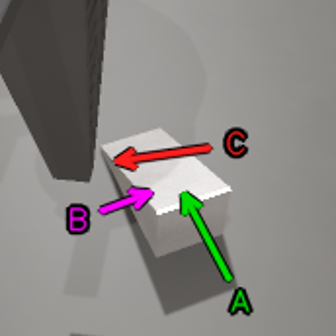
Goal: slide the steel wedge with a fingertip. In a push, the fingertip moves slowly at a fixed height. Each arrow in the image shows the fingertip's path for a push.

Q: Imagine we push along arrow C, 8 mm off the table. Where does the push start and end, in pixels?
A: From [208, 148] to [117, 161]

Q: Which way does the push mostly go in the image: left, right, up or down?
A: left

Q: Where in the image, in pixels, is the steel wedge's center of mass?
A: [167, 189]

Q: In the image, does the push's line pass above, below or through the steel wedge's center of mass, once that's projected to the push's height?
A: Above it

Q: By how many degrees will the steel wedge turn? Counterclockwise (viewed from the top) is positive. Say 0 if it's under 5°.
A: 45
